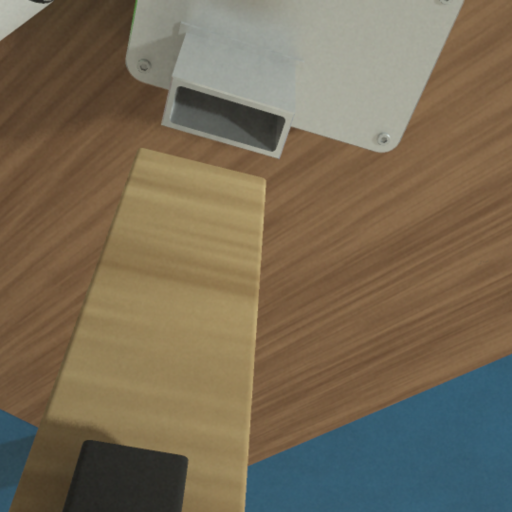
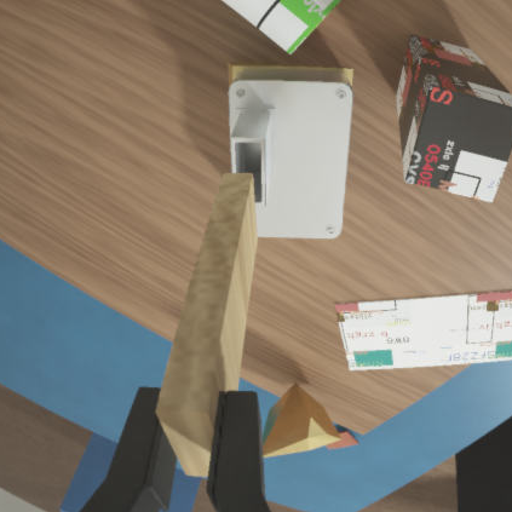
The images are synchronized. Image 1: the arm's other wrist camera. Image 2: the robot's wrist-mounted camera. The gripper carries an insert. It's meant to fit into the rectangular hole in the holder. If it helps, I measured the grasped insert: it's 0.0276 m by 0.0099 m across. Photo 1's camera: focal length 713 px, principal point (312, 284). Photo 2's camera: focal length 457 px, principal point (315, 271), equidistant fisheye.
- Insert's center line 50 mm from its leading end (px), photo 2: (219, 312)
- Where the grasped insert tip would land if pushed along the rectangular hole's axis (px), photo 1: (213, 111)
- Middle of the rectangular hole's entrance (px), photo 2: (248, 173)
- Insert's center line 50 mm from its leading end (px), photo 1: (165, 345)
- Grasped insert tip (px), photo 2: (241, 208)
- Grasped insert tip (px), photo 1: (199, 182)
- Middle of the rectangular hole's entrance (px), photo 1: (227, 119)
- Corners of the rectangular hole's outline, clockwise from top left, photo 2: (234, 142), (261, 142), (262, 203), (237, 202)
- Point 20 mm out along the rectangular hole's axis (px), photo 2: (243, 198)
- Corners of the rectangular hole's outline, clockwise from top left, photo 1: (177, 84), (286, 117), (274, 152), (168, 122)
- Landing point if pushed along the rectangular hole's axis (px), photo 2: (251, 164)
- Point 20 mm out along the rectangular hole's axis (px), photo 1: (221, 159)
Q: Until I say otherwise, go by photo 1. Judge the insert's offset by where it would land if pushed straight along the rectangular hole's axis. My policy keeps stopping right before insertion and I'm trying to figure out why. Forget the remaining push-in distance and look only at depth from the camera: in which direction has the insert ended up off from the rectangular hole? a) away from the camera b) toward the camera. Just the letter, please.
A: b
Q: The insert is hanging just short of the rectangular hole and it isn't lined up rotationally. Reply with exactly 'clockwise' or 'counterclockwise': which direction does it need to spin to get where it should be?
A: clockwise
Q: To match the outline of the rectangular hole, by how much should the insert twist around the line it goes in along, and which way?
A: Clockwise, 2°.
